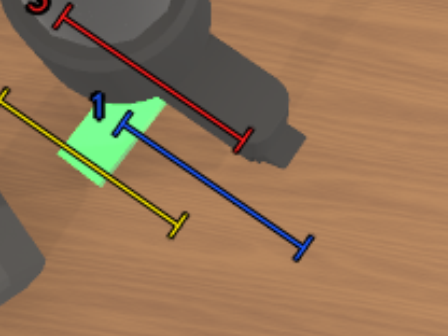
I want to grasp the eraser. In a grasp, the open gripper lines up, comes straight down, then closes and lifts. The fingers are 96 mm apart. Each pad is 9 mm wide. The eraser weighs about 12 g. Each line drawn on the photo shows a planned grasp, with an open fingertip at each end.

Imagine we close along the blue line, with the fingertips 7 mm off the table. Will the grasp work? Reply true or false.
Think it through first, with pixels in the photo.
Open fingertips: (122, 123) and (303, 248)
Way in: a finger hits the eraser at (99, 120).
Answer: false
